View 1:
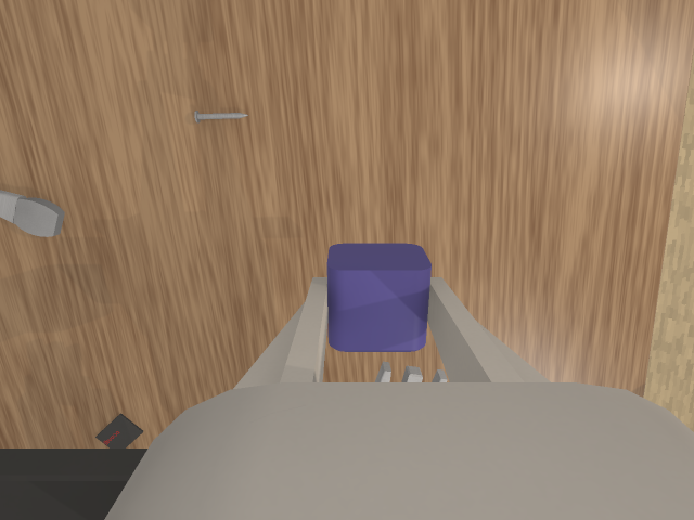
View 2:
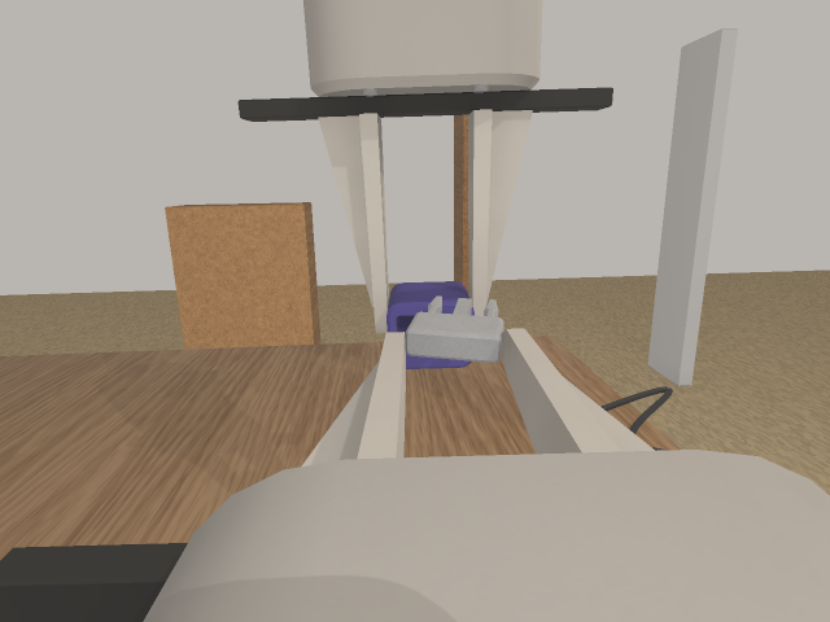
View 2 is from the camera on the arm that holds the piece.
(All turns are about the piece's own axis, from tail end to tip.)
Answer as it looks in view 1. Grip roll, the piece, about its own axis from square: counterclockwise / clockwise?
counterclockwise
